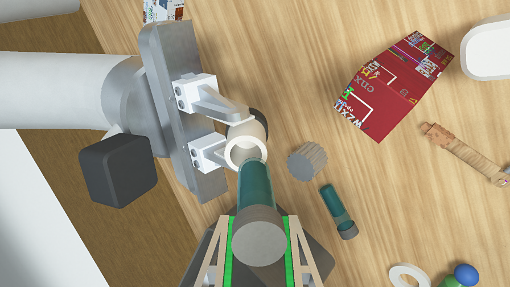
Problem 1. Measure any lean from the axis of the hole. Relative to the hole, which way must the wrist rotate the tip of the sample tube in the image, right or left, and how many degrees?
Right, 2 degrees
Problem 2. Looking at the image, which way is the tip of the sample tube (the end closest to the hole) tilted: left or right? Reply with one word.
left
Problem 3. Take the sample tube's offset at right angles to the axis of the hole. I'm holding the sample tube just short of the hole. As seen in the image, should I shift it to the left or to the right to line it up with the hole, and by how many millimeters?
To the left, 4 mm
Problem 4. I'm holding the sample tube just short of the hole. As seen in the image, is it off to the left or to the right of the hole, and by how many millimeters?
To the right, 4 mm
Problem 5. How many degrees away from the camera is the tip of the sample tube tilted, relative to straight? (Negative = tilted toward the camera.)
5°
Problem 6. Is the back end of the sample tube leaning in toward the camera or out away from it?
toward
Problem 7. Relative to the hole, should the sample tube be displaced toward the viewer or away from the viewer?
Toward the viewer
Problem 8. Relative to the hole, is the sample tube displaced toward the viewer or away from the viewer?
Away from the viewer
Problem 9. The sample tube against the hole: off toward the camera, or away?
away
